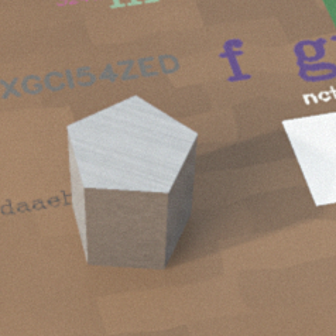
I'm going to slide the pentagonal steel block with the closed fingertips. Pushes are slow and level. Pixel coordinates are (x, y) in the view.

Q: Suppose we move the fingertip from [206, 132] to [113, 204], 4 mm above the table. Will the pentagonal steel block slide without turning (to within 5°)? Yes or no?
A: No

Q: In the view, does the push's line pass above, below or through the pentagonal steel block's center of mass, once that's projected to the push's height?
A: Above it

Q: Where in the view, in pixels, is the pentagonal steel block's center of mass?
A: [130, 187]

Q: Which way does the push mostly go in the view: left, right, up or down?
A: left
